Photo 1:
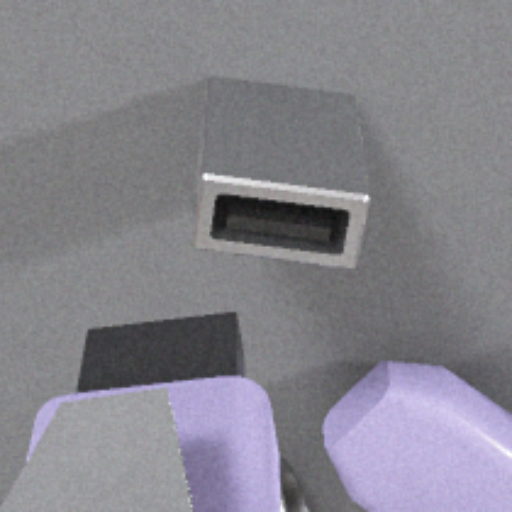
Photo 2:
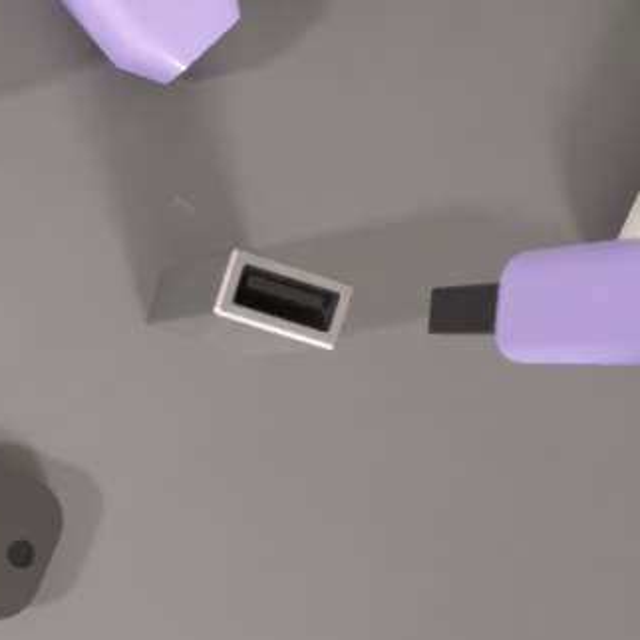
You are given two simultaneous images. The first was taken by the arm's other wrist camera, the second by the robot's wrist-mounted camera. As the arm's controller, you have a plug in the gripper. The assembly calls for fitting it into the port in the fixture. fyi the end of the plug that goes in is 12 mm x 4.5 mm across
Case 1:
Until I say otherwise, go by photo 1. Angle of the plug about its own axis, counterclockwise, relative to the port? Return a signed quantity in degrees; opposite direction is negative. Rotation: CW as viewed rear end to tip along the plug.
16
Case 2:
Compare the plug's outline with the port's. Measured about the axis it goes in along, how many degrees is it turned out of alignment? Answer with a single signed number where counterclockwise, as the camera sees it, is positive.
+16 degrees
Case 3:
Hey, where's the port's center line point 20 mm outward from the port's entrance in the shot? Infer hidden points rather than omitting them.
[282, 358]
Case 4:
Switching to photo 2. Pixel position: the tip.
[487, 311]
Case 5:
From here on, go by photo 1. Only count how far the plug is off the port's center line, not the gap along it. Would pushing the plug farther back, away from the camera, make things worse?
No
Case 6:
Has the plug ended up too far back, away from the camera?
No
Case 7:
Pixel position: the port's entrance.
[279, 224]
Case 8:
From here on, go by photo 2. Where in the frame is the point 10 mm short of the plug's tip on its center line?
[569, 307]
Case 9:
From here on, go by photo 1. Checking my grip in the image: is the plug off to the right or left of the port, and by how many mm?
Left, 9.3 mm
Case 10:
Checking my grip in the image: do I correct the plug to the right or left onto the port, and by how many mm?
Right, 9.3 mm
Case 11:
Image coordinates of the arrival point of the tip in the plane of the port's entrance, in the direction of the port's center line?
[178, 206]
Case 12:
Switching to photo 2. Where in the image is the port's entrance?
[286, 298]
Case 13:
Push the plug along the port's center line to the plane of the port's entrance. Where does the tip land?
[358, 325]
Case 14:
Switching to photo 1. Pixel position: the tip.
[166, 343]
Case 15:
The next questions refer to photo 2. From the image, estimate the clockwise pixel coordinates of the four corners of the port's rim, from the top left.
[244, 262], [341, 293], [328, 333], [231, 303]
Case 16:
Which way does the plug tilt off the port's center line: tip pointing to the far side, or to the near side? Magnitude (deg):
Far side, 1 degree
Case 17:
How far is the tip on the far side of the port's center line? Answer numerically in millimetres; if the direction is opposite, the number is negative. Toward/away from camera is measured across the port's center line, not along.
8.4
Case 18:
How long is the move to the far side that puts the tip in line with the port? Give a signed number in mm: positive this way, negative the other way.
-8.4
